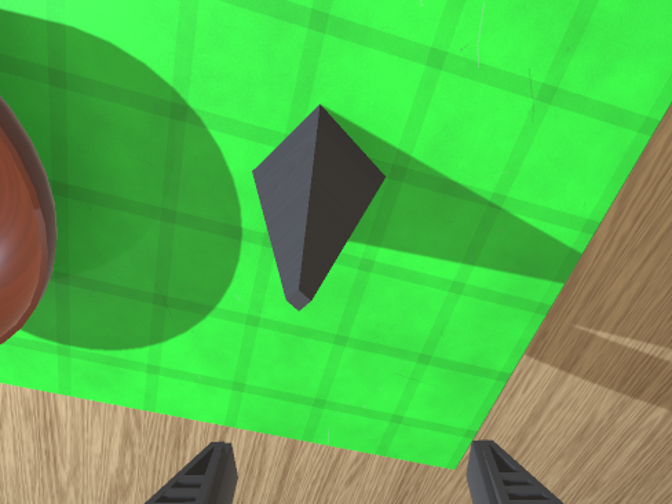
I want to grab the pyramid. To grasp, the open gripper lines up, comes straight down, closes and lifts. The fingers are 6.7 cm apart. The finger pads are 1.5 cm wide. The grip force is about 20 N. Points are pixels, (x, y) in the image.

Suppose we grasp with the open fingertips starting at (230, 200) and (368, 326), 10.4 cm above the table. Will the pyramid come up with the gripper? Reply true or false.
true
